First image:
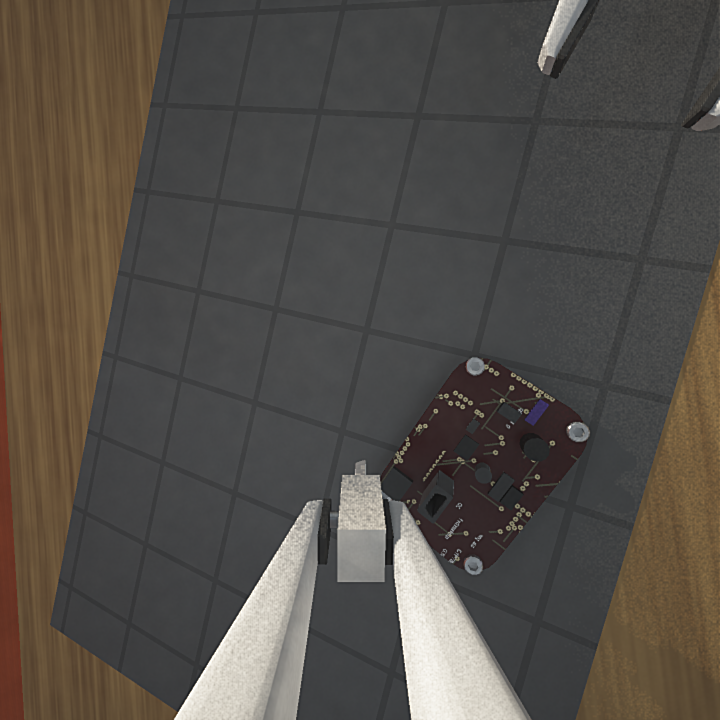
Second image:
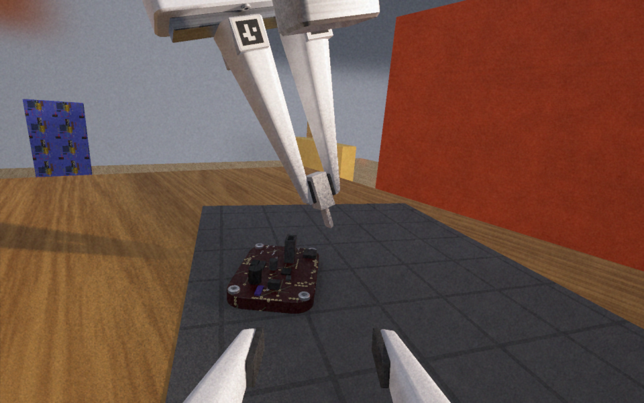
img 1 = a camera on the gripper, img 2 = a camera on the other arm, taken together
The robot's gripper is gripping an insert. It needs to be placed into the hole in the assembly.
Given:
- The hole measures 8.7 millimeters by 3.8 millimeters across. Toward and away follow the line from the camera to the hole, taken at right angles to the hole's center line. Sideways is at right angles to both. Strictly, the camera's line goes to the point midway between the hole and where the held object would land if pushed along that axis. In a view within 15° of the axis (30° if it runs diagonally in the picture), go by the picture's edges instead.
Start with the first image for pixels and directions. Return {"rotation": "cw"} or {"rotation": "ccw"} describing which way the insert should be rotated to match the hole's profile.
{"rotation": "cw"}

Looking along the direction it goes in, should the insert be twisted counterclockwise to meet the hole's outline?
No.

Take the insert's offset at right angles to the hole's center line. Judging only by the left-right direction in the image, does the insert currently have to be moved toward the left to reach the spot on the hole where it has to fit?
No

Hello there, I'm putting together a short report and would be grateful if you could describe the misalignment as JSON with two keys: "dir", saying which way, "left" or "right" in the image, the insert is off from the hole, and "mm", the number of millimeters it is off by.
{"dir": "left", "mm": 26.2}

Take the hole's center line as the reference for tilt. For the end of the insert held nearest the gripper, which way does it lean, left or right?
right

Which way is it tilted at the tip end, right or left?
left

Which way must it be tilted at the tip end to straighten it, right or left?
right

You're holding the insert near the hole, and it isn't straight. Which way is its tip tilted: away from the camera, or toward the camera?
toward

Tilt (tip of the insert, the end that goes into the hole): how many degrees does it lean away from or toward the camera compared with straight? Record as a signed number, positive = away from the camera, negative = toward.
-3°

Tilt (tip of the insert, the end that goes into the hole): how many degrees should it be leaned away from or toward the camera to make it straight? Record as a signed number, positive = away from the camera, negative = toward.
3°
